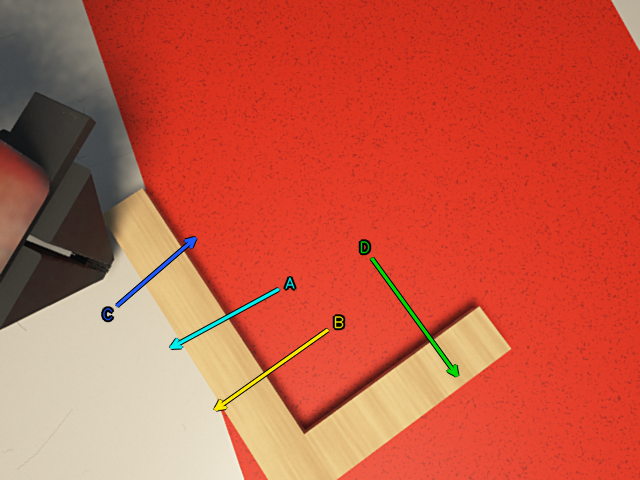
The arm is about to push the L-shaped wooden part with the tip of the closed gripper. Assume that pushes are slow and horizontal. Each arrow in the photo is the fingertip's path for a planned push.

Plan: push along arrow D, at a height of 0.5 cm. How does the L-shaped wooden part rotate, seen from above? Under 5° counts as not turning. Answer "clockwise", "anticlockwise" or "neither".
clockwise
